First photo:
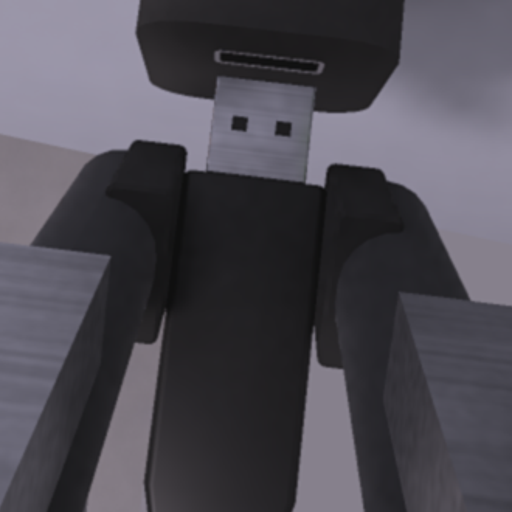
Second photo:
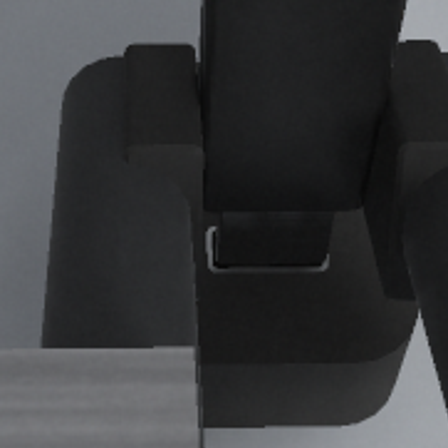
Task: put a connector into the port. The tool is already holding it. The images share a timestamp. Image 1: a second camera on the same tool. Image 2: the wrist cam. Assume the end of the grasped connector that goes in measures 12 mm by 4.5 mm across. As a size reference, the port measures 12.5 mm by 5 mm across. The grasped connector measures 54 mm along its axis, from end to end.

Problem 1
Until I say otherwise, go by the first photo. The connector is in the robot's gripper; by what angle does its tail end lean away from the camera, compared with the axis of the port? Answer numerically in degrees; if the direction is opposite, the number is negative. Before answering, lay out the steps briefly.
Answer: If it were straight, the connector would be seen about 77° from end-on
It's seen about 79° from end-on
Its tail end leans 79 - 77 = 2° farther from the camera, so its tip points closer to the camera
So: 2

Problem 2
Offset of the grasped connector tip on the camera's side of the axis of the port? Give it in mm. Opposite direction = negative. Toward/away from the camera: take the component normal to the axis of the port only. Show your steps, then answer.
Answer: The first photo: tip at (266, 83), port at (268, 62)
The second photo: tip at (270, 246), port at (266, 248)
Let g be the gap along the axis, d the offset away from the first photo's camera, and s the offset to the right in the first photo
s ≈ 0.0 mm
In the first photo it looks 2.7 mm out along the axis: 0.97 g + 0.25 d = 2.7
In the second photo it looks 0.3 mm out along the axis: 0.5 g + 0.85 d - 0.16 s = 0.3
Solving: g = 3.2 mm, d = -1.5 mm
So: 1.5
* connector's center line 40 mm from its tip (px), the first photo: (227, 419)
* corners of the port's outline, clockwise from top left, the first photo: (219, 51), (320, 62), (316, 72), (219, 61)
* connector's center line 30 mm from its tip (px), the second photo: (291, 73)
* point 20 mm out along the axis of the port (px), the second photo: (280, 149)
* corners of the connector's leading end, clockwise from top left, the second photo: (215, 230), (322, 229), (326, 263), (217, 264)
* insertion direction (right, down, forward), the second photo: [0.02, 0.56, 0.83]
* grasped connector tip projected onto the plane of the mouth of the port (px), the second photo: (268, 260)
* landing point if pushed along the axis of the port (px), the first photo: (268, 58)
